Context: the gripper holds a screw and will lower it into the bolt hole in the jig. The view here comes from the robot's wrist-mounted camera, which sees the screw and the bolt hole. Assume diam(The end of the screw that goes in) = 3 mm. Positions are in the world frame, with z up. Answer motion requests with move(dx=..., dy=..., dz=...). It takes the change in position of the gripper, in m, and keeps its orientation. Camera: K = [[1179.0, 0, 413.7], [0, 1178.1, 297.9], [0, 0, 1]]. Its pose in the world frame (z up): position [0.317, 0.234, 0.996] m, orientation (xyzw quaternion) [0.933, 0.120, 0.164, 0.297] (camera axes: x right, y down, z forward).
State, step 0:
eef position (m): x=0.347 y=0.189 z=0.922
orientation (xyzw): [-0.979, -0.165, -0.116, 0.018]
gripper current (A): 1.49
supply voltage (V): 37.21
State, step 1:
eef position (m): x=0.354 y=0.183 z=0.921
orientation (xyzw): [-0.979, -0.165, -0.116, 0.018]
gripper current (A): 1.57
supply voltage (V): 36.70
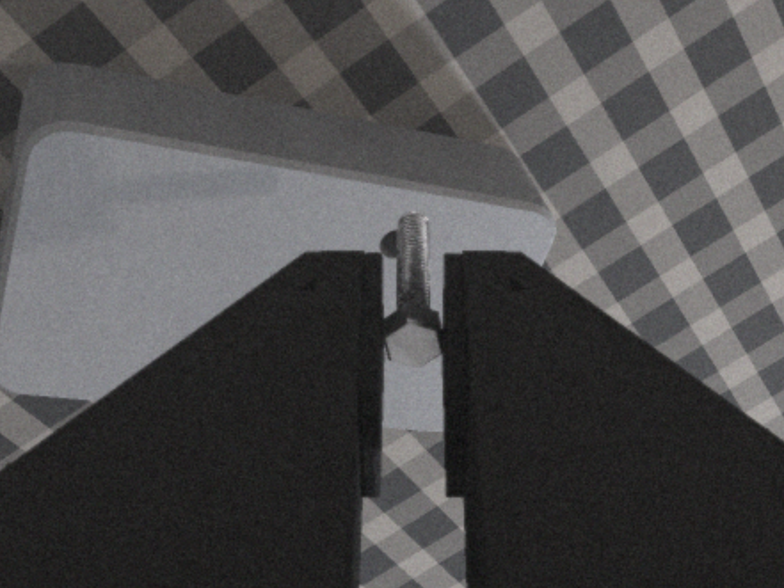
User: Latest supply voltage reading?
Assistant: 36.70 V
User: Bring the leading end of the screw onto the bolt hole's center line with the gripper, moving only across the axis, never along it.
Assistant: move(dx=0.003, dy=-0.008, dz=0.000)
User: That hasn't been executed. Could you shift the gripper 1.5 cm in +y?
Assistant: move(dx=0.000, dy=0.015, dz=0.000)
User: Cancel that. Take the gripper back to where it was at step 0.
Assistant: move(dx=-0.007, dy=0.006, dz=0.001)
